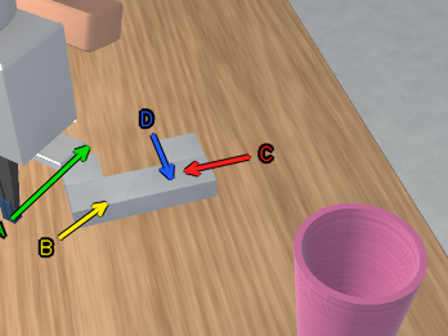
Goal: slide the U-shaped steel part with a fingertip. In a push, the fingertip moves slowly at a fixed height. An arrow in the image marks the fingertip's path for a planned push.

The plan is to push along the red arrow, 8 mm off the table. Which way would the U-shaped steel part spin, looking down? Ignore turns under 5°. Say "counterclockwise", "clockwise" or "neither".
neither
